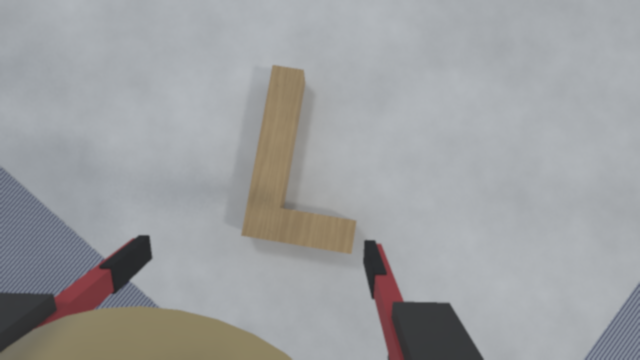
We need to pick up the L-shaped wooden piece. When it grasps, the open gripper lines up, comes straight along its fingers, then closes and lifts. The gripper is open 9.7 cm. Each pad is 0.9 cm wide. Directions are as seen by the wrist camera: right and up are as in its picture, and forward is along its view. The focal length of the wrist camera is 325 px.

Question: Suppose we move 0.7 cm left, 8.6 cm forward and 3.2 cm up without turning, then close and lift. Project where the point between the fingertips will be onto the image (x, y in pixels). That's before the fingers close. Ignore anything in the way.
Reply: (270, 179)

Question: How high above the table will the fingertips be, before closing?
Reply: 2.1 cm

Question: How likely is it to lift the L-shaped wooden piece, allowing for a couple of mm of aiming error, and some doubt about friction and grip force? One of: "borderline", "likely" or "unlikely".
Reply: likely

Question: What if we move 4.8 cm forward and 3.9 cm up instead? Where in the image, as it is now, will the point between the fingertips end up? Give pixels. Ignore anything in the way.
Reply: (272, 167)

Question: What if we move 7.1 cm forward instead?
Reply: (277, 226)

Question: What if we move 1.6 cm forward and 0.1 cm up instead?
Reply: (263, 240)

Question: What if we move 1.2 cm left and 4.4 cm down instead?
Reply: (232, 344)

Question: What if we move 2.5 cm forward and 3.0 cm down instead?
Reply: (266, 295)

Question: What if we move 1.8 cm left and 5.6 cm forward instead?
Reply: (246, 230)

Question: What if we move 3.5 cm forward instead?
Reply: (269, 236)

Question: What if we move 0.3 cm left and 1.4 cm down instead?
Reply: (249, 279)
